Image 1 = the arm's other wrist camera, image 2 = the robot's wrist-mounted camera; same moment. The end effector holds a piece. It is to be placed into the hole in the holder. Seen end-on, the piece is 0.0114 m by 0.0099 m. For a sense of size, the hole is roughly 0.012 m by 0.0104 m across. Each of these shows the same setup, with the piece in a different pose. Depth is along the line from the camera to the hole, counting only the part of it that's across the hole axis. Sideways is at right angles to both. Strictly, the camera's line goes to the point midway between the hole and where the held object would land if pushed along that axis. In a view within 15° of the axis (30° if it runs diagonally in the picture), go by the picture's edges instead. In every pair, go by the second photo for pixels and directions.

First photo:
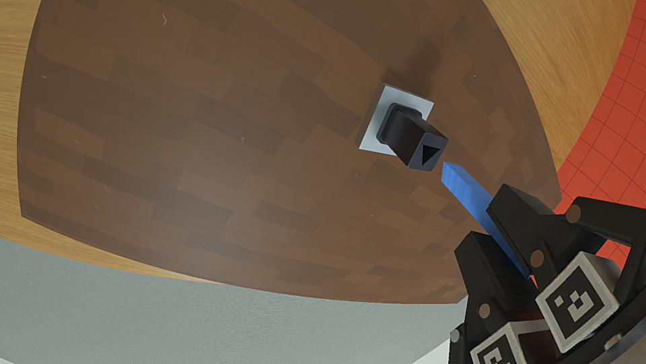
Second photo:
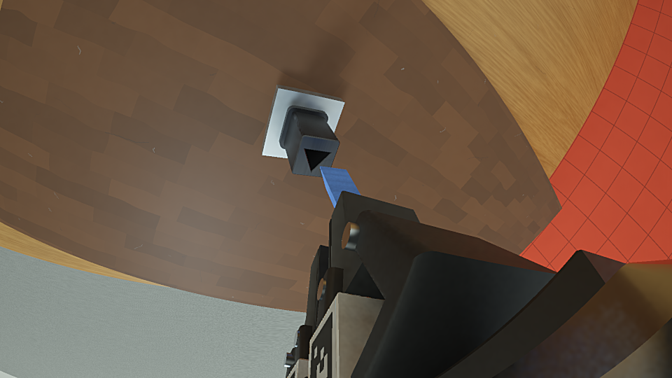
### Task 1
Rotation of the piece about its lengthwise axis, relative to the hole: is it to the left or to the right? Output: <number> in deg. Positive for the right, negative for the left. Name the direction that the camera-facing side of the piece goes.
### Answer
0

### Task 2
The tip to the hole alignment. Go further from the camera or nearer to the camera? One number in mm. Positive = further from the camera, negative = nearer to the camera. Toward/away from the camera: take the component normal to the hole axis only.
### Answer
-2

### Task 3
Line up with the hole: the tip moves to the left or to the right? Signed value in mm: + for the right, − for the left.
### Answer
-3
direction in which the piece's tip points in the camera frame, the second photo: [-0.28, -0.59, 0.76]

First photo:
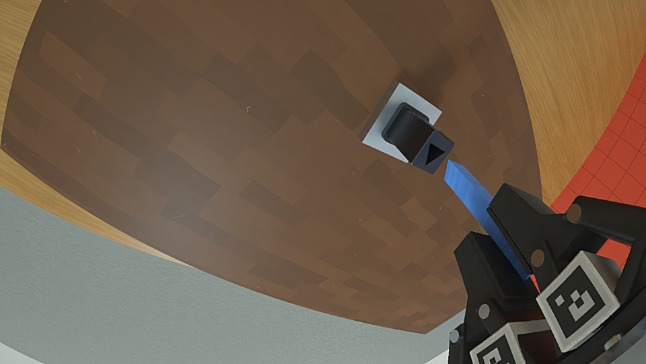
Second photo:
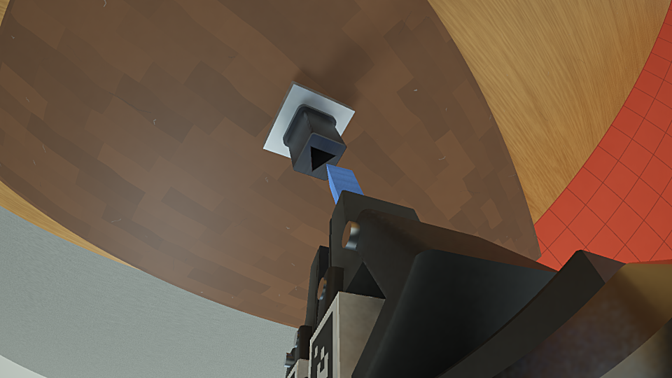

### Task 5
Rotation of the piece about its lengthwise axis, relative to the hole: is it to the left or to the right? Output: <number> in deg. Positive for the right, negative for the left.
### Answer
-6

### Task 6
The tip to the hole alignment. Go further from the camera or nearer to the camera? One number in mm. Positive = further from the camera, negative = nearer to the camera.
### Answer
-4

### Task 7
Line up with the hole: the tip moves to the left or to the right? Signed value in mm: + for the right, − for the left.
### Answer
-4
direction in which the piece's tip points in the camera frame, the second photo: [-0.22, -0.60, 0.77]

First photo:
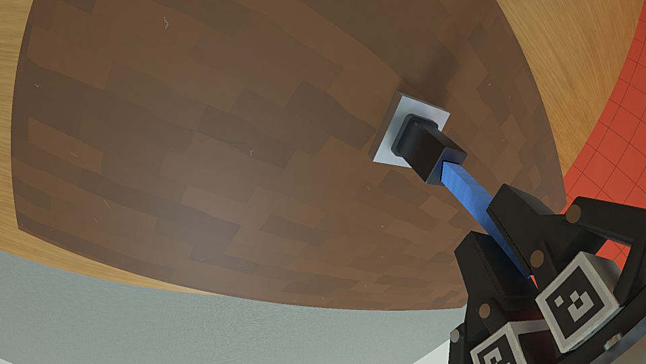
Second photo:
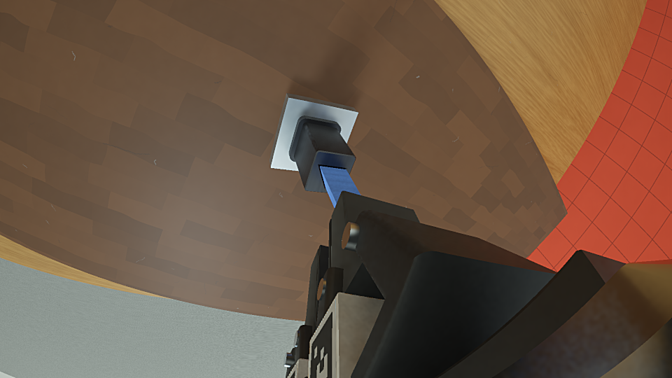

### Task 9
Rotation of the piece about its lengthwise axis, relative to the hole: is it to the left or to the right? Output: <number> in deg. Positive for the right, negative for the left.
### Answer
0

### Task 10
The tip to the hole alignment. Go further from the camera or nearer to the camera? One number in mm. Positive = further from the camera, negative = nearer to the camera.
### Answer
0

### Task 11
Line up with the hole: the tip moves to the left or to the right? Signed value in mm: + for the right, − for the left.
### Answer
0
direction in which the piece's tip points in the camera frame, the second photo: [-0.28, -0.59, 0.76]

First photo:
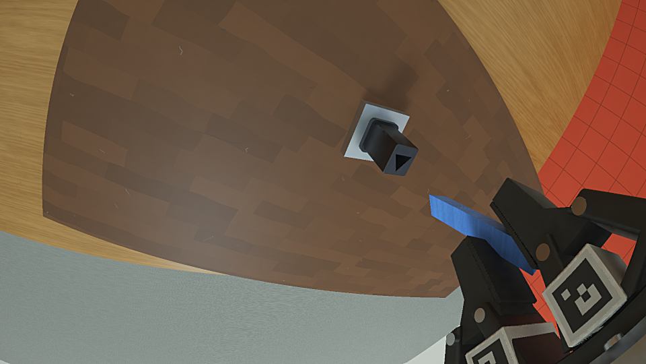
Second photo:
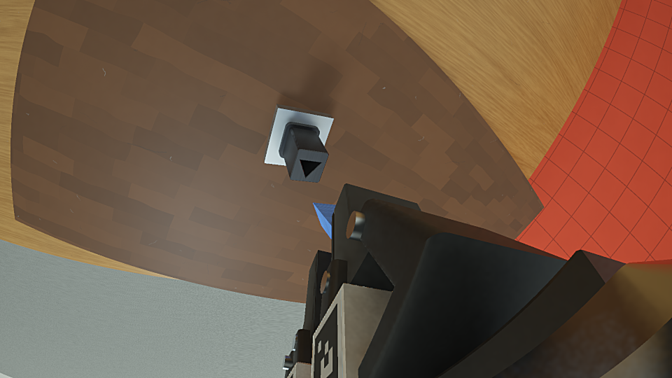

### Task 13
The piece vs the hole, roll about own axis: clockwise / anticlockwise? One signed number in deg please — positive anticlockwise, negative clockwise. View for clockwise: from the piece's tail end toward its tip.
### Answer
0

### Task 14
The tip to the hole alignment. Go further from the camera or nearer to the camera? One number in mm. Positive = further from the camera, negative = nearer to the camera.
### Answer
+1

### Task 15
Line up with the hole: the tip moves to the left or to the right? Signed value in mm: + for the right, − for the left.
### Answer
+2
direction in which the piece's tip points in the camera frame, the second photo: [-0.32, -0.27, 0.91]

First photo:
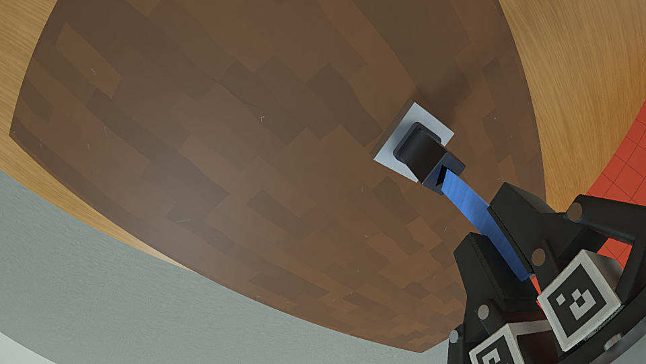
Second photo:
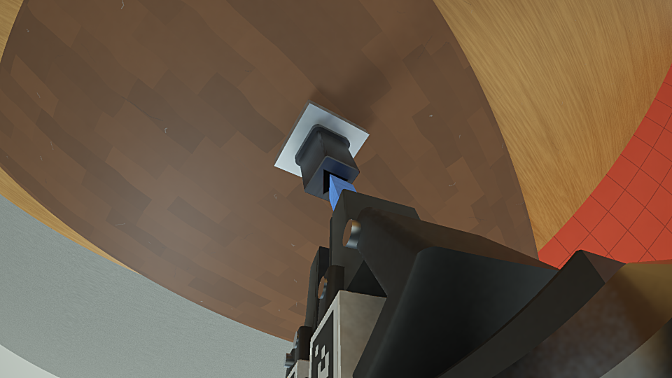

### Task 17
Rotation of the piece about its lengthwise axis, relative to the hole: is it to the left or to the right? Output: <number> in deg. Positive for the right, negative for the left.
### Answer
+1

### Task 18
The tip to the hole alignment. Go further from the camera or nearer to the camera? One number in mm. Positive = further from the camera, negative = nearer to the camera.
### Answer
-1

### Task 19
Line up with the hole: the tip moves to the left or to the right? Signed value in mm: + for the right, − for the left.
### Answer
-1
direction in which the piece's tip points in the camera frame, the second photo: [-0.19, -0.50, 0.84]

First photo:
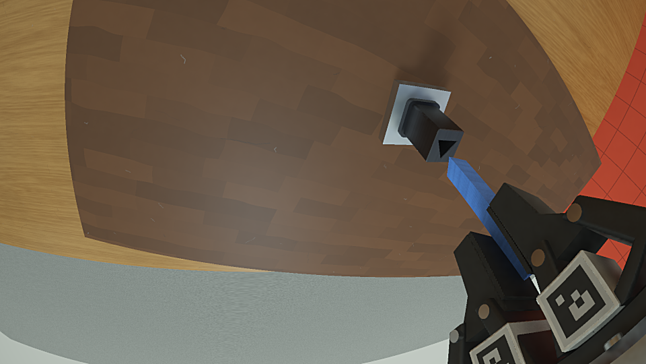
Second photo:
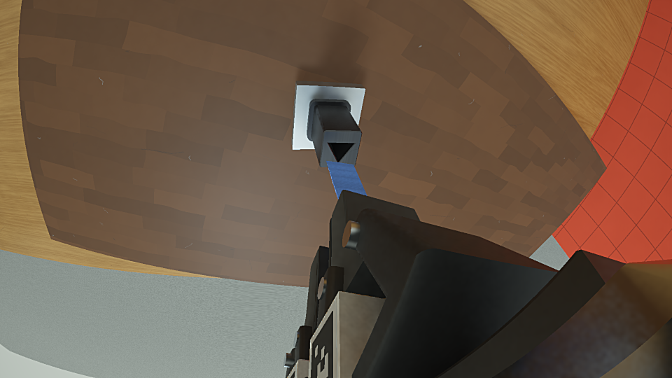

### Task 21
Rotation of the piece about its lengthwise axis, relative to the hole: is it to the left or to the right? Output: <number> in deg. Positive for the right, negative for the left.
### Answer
+10

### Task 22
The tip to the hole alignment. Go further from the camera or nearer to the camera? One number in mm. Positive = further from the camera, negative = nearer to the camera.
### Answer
+2

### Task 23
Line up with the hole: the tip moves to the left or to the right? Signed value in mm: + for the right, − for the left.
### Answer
+4
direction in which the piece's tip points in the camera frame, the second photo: [-0.21, -0.64, 0.74]
